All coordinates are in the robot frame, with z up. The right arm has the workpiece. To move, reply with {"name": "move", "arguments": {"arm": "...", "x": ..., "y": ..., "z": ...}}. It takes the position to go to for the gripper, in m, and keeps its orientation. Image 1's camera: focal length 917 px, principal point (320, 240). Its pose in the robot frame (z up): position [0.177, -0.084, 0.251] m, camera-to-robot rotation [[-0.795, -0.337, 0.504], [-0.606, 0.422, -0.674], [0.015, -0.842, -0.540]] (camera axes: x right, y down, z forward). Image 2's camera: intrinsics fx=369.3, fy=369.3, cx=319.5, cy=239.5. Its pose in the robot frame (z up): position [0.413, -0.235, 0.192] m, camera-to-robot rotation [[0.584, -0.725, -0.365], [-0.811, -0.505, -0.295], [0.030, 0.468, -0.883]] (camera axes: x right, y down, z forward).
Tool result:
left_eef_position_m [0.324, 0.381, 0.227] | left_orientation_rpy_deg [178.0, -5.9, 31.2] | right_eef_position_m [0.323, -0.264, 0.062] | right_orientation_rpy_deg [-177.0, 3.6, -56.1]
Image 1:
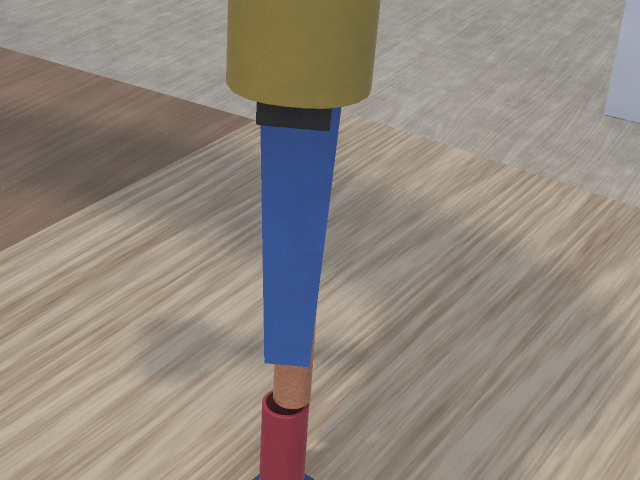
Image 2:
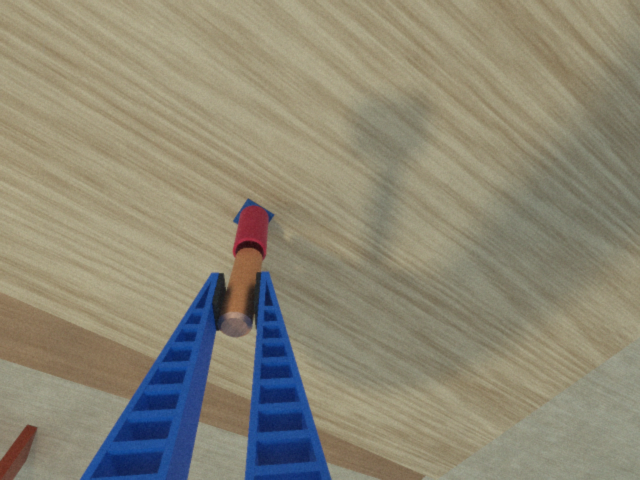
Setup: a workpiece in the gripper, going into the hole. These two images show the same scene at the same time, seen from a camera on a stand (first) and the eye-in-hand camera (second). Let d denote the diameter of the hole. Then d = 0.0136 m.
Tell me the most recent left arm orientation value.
[178.0, -5.9, 31.2]

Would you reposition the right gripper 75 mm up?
{"name": "move", "arguments": {"arm": "right", "x": 0.323, "y": -0.264, "z": 0.137}}

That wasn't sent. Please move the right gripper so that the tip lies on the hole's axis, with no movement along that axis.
{"name": "move", "arguments": {"arm": "right", "x": 0.325, "y": -0.263, "z": 0.062}}
